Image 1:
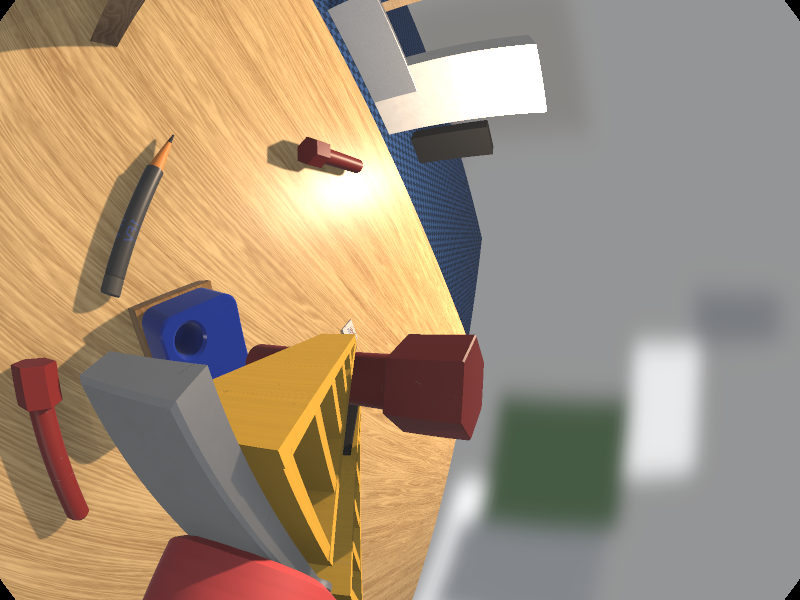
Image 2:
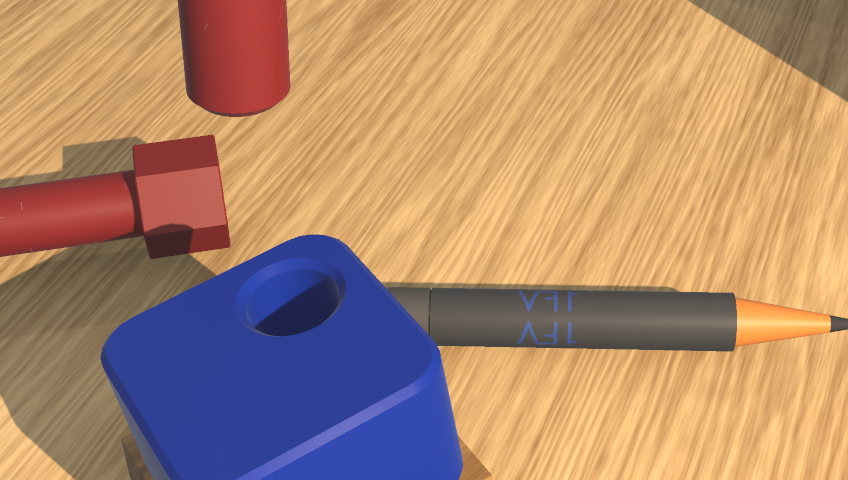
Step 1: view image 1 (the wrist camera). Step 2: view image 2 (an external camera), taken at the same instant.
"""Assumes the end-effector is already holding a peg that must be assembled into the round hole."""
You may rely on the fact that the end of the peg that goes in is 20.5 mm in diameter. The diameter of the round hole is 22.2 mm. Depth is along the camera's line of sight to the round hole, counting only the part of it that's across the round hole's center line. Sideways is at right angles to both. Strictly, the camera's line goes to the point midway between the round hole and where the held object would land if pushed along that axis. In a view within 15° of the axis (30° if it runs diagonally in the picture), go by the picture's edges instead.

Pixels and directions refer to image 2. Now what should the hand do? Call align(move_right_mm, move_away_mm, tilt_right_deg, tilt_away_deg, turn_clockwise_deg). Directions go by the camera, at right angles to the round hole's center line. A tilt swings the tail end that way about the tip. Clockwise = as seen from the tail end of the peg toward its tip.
align(-1.6, 7.6, -11, -3, 0)
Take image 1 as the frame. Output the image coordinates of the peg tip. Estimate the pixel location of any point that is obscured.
(259, 363)
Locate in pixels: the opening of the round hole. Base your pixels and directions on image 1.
(190, 340)
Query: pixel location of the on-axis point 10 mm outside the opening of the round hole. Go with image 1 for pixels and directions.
(197, 344)
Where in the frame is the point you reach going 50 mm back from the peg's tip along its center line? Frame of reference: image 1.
(334, 375)
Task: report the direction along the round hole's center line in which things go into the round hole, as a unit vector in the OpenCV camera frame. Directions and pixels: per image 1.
[-0.91, -0.15, 0.38]
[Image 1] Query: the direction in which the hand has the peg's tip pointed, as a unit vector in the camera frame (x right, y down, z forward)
[-0.89, 0.04, 0.45]
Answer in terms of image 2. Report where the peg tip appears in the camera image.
(239, 95)
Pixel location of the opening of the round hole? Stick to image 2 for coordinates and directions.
(290, 295)
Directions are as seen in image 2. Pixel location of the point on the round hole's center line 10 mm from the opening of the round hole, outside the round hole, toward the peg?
(281, 264)
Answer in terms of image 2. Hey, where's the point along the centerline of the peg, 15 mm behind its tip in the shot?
(234, 27)
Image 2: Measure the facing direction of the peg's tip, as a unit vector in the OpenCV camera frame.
[-0.01, 0.82, 0.58]
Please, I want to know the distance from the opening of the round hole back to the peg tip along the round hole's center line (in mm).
61.4 mm
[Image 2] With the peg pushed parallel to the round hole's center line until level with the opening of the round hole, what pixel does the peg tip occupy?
(303, 314)
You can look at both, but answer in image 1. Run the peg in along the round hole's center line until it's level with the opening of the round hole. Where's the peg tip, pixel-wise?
(200, 336)
